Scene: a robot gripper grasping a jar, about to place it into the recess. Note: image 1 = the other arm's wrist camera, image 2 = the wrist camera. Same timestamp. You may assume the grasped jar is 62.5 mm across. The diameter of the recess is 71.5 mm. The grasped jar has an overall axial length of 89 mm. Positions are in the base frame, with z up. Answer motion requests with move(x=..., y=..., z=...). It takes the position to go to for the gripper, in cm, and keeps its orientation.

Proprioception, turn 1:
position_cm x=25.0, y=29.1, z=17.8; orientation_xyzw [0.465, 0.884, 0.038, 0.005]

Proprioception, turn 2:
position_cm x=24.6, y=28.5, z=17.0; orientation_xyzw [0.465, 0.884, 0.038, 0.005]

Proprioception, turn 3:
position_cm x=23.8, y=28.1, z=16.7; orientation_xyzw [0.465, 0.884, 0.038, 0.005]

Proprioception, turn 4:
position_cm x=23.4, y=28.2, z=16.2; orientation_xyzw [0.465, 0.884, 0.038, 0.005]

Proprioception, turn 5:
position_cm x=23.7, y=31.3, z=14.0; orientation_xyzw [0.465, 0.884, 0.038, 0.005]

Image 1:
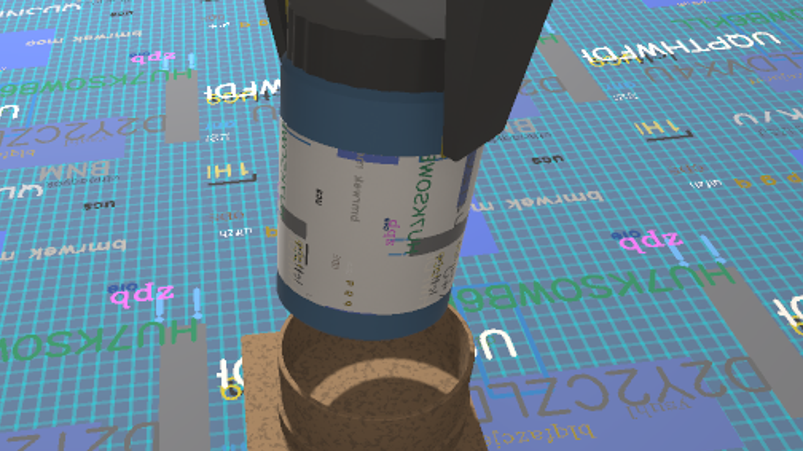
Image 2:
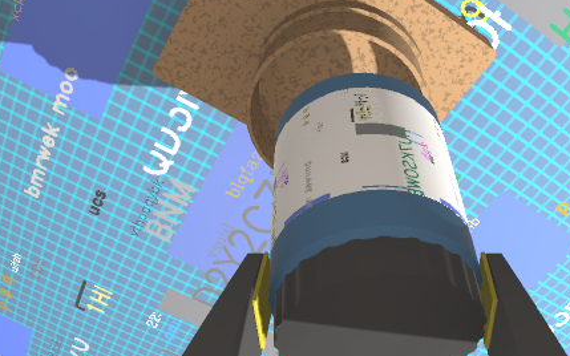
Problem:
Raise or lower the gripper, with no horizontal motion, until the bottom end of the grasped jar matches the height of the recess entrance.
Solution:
move(x=23.7, y=31.3, z=12.1)
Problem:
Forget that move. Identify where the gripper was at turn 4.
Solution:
x=23.4, y=28.2, z=16.2
